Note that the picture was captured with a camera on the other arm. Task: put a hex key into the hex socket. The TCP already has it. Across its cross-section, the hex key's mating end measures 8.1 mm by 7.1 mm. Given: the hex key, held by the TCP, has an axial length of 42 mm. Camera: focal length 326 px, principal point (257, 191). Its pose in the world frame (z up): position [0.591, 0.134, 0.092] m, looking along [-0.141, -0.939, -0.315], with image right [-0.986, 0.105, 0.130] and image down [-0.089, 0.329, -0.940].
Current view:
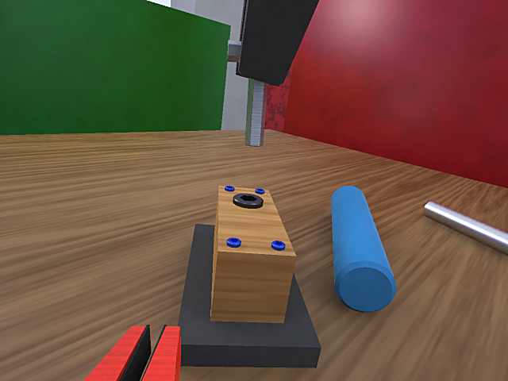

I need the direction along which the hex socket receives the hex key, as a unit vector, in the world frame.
[0.00, 0.00, -1.00]
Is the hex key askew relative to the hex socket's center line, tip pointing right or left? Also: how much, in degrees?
Right, 3°
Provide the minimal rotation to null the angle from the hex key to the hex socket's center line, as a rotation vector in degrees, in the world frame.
[-4, -3, 0]
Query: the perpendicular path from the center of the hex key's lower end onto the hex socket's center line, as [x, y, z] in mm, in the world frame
[-1.0, -2.7, 0.0]
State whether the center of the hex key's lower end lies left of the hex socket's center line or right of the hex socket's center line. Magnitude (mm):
Left, 1 mm
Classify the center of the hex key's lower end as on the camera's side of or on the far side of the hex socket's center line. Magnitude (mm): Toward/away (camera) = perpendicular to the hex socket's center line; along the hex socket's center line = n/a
Camera's side, 3 mm
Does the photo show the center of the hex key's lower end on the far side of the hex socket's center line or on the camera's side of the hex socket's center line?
Camera's side
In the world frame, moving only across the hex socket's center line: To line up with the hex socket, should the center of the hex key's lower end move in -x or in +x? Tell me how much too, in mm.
-x, 1 mm
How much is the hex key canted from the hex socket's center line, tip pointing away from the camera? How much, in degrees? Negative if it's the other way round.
-4
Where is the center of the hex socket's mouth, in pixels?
(248, 198)
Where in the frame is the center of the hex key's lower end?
(253, 145)
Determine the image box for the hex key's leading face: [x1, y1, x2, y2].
[246, 144, 261, 146]
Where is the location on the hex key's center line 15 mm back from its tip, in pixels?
(256, 110)
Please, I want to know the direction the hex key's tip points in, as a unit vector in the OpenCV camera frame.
[-0.07, 0.97, 0.25]
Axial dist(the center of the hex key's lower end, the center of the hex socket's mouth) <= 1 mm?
No
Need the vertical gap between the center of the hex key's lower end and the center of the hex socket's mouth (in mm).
26 mm
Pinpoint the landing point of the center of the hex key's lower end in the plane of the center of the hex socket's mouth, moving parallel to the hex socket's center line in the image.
(246, 200)
